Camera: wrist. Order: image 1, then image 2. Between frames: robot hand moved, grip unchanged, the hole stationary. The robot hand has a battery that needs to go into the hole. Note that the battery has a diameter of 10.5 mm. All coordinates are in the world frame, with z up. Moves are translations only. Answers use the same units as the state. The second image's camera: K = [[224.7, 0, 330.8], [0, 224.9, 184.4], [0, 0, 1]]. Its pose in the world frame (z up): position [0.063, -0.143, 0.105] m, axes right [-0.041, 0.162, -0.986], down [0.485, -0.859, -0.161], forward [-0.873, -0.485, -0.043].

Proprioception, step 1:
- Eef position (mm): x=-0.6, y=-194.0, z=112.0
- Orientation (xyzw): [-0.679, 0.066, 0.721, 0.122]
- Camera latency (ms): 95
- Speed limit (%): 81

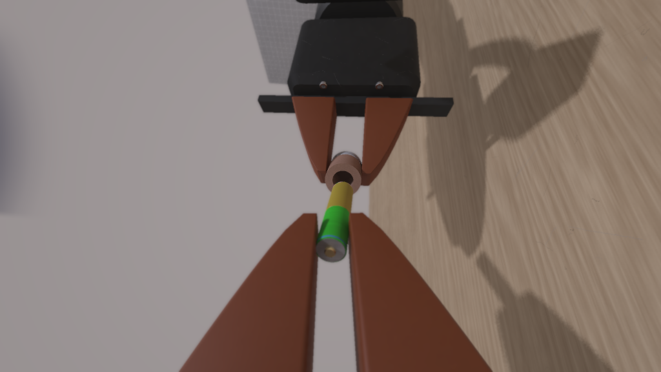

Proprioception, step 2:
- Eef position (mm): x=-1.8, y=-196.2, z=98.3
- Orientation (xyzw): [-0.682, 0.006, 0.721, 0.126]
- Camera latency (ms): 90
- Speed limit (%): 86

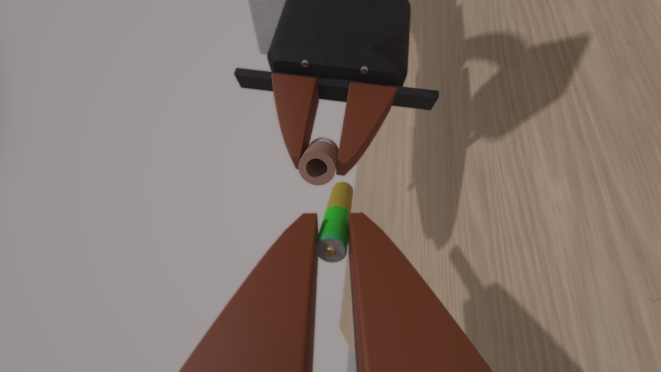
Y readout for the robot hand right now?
-196.2 mm
